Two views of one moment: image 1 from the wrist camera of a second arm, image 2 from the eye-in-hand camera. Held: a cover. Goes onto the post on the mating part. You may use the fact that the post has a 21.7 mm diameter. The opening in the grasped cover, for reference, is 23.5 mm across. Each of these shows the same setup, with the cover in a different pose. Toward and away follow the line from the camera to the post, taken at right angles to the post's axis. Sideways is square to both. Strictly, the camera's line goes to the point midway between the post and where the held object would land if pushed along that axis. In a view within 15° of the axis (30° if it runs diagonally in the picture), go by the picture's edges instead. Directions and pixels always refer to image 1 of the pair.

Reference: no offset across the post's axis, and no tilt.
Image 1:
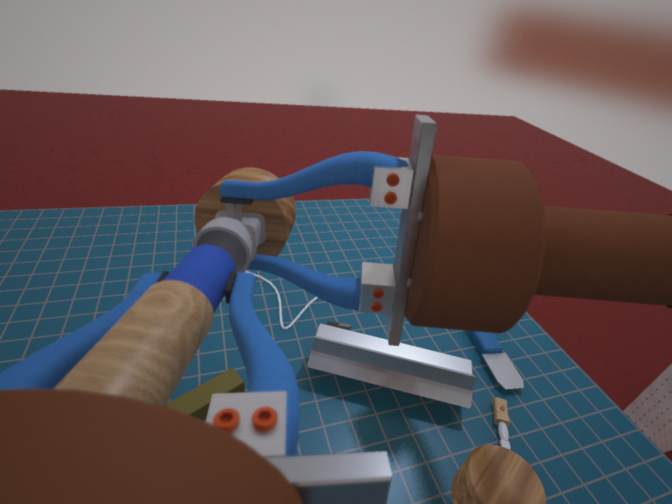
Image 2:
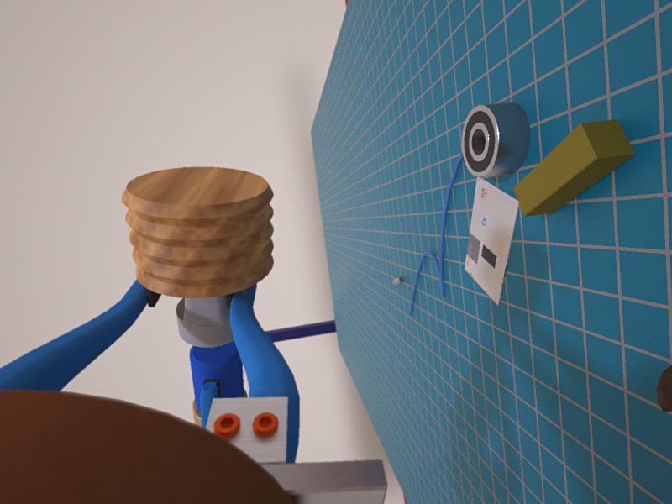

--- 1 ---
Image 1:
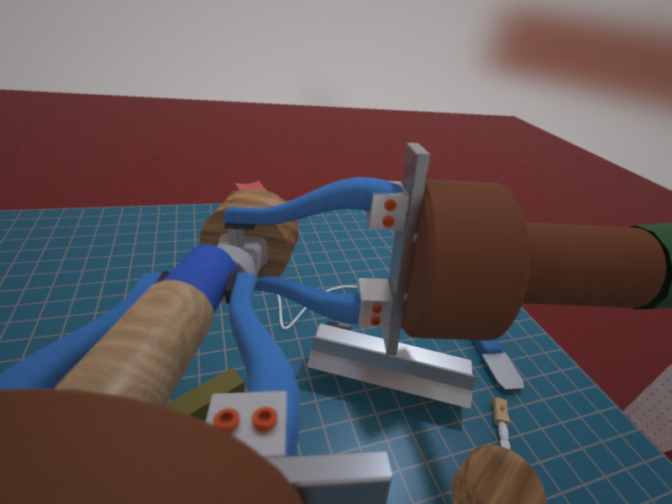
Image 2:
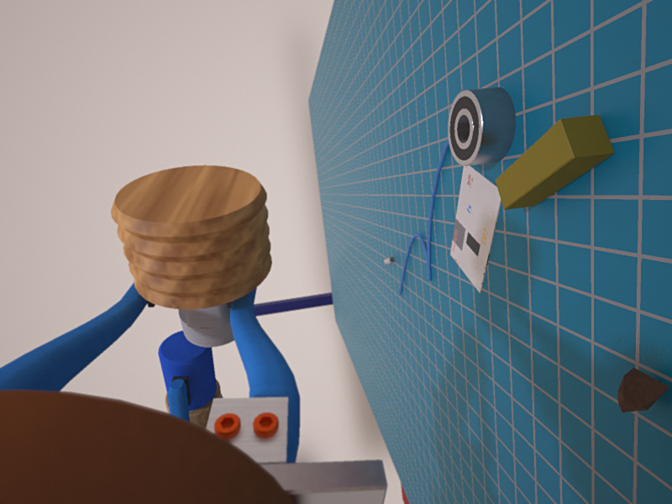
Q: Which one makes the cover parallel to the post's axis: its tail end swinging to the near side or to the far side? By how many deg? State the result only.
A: 4° to the far side
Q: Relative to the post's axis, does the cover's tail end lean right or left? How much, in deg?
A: 0°
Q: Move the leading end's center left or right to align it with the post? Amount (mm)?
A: 8 mm left
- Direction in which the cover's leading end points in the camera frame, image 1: [-0.11, 0.49, -0.86]
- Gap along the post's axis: 12 mm
